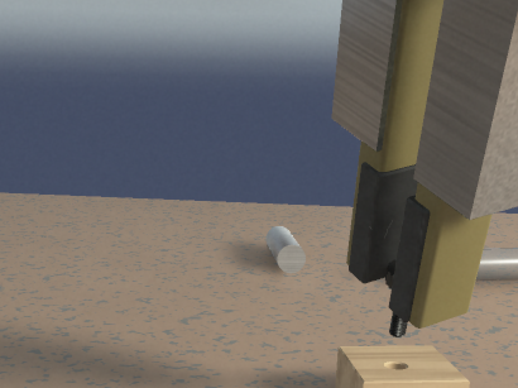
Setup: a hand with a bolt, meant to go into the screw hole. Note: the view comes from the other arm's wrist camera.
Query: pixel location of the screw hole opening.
(396, 365)
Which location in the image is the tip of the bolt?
(397, 332)
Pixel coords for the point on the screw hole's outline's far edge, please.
(396, 362)
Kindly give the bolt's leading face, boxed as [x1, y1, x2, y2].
[389, 327, 405, 337]
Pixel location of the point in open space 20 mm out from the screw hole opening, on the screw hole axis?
(403, 300)
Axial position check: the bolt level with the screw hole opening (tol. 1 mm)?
no
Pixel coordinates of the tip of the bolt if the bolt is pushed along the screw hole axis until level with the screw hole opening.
(394, 363)
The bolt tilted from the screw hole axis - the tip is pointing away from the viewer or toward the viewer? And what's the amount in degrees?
away, 21 degrees
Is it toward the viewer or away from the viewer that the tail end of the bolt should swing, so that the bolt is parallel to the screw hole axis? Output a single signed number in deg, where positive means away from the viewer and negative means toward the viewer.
21
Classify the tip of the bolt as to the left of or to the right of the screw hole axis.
left
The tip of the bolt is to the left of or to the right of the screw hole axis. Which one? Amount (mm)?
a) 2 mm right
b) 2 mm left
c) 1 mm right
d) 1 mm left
d
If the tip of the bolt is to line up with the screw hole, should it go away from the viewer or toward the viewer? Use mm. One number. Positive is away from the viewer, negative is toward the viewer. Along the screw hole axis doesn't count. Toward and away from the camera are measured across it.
-2
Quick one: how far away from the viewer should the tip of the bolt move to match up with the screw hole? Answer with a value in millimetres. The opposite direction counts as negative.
-2
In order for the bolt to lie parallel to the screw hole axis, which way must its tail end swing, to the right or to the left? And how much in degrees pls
left, 4 degrees
